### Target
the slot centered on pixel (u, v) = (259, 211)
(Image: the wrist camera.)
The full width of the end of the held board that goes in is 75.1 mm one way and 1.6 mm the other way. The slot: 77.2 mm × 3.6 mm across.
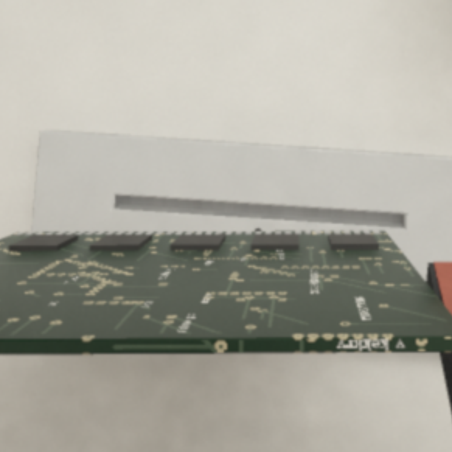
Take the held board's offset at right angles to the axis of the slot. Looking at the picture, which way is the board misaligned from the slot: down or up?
Up
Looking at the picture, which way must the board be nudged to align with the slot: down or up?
Down
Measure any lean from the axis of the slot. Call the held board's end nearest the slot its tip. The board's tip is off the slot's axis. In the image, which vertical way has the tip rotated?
Down
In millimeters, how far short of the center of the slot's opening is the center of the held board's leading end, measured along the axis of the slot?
Unclear from nearly end-on: probably 24 to 44 mm. A side view would help.
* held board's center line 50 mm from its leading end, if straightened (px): [142, 317]
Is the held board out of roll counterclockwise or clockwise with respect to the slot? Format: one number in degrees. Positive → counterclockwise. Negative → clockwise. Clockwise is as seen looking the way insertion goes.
+4
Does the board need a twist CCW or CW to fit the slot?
It needs a 4° twist CW.
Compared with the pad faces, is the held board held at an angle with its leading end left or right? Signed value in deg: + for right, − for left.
-1
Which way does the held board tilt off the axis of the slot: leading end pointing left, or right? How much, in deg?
left, 1 degree
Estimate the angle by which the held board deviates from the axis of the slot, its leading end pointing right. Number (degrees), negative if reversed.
-1
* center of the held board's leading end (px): [202, 235]
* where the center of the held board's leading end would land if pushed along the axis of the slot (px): [226, 202]
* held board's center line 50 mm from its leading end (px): [147, 298]
